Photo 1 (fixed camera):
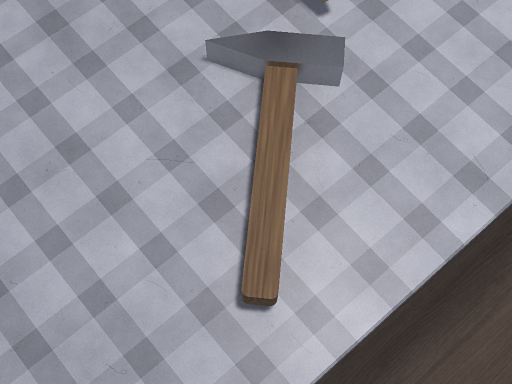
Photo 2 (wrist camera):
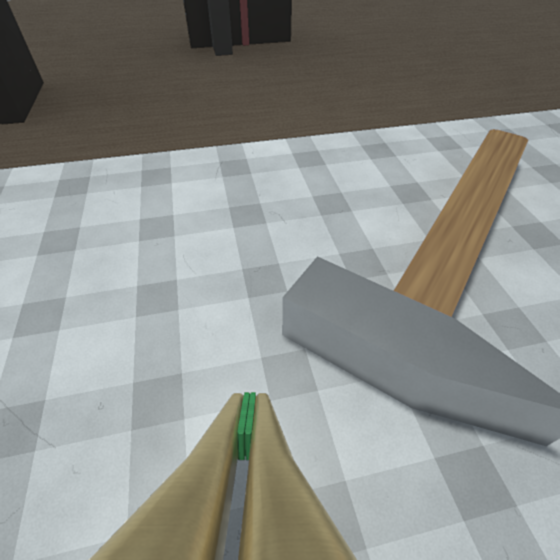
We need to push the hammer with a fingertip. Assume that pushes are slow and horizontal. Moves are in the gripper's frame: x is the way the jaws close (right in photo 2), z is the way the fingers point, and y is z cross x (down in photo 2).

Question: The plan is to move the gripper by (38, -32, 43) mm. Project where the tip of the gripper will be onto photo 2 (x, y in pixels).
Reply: (337, 293)

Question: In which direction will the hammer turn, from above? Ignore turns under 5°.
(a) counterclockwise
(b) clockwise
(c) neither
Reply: b
